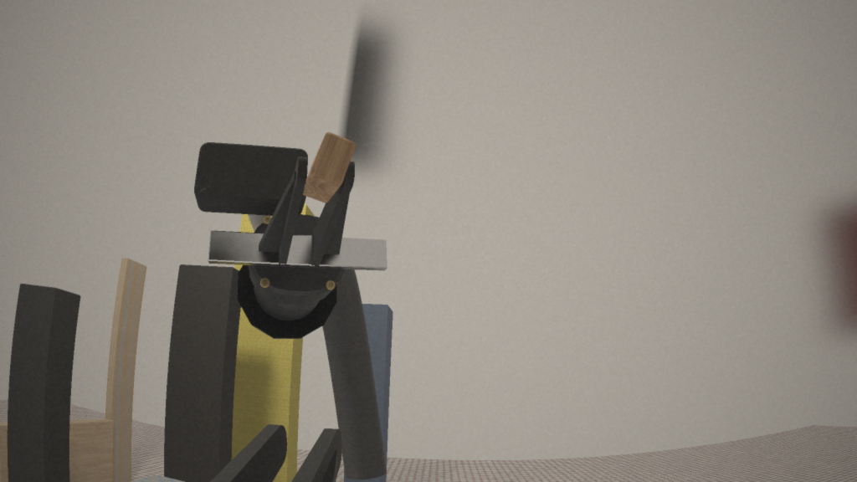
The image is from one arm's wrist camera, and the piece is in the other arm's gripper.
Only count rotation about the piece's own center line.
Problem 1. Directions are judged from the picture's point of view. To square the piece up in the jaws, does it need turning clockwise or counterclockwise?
Counterclockwise
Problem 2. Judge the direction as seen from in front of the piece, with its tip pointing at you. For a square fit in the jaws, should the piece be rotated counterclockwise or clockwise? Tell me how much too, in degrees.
Counterclockwise, 17°
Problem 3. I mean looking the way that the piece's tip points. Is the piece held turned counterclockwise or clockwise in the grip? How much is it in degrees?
Counterclockwise, 17°
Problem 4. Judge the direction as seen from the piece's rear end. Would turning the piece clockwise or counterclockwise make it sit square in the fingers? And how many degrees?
Clockwise, 17°
